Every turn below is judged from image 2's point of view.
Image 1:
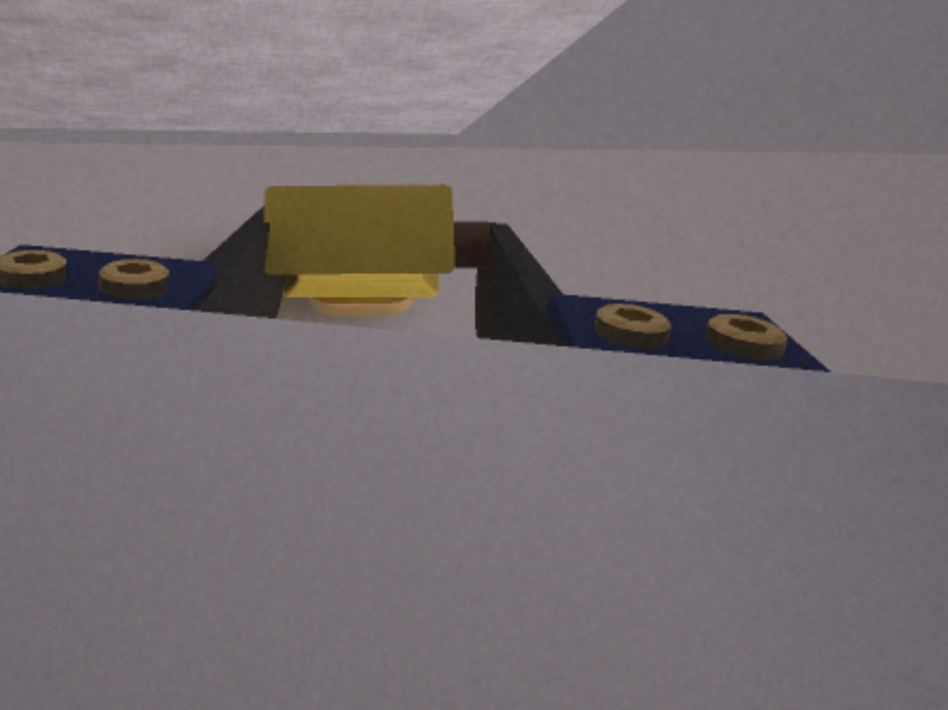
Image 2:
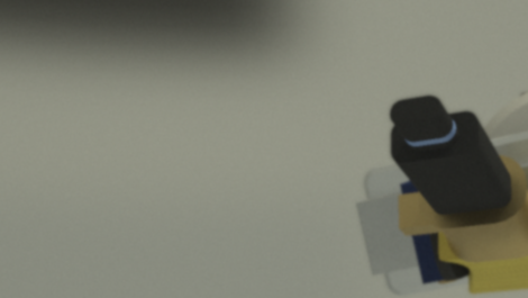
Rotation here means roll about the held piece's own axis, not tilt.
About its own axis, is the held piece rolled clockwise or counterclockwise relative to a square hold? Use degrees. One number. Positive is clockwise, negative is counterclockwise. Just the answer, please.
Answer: 6

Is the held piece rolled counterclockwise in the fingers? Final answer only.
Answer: No
